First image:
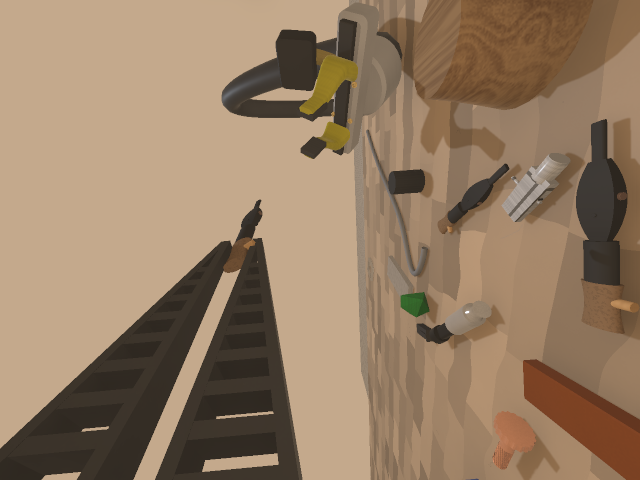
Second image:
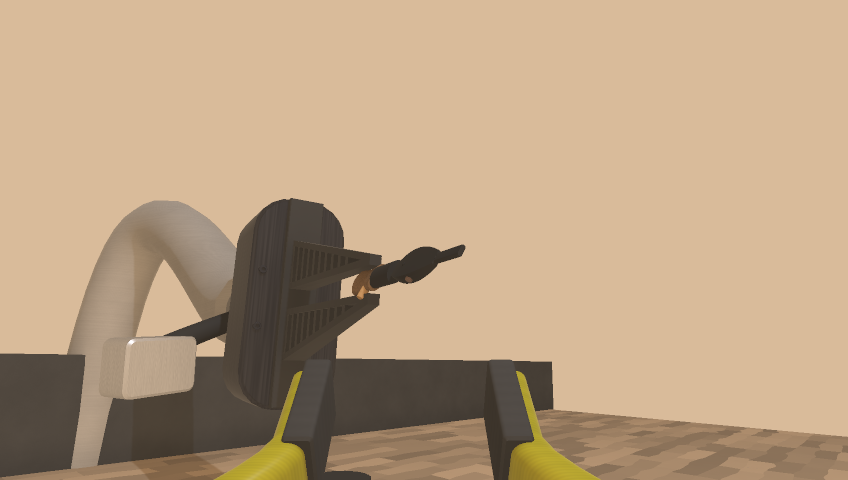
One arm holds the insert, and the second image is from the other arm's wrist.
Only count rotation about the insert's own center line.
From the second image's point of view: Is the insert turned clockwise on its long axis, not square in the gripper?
yes

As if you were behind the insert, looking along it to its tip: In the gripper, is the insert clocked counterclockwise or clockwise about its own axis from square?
counterclockwise
